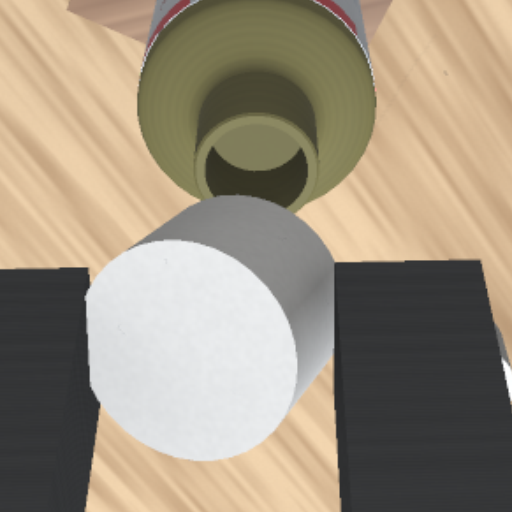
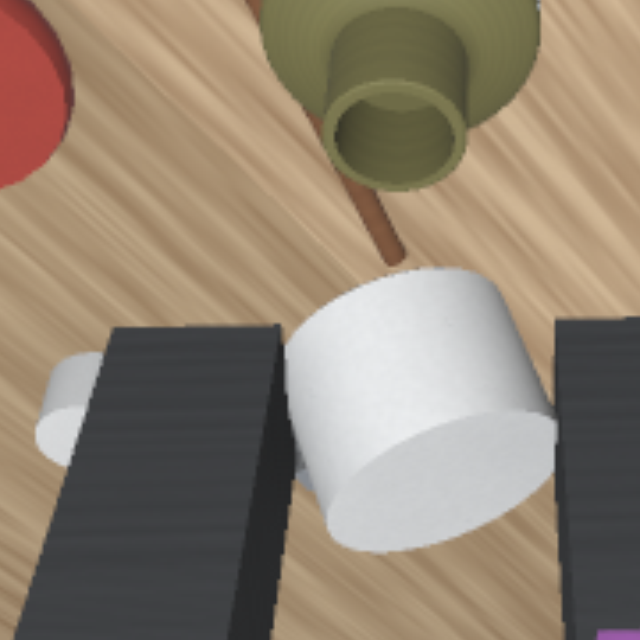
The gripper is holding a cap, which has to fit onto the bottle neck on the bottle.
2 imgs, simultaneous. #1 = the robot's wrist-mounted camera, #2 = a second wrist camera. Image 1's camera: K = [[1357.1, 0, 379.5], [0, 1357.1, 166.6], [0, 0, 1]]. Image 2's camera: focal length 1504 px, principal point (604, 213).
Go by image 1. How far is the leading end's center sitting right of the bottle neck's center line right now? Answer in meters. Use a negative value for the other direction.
-0.0009
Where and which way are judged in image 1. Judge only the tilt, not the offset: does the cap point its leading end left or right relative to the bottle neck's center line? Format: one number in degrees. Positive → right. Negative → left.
20
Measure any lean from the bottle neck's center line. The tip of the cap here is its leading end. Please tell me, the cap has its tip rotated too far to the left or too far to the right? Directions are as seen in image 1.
Too far to the right.
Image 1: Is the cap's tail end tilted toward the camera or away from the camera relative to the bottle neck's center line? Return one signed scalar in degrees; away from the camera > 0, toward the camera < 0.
-10
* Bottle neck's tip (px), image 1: (256, 171)
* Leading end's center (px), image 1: (245, 295)
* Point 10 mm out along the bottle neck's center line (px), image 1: (255, 211)
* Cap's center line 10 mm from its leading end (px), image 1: (206, 332)
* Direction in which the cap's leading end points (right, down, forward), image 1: [0.26, -0.25, 0.93]
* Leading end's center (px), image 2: (392, 340)
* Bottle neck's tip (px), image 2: (394, 139)
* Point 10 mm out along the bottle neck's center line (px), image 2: (390, 205)
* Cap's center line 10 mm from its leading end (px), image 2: (429, 435)
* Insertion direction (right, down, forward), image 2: [-0.06, -0.67, 0.74]
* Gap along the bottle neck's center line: 0.0278 m
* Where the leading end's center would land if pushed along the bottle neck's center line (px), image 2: (403, 139)
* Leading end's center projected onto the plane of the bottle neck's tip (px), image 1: (248, 171)
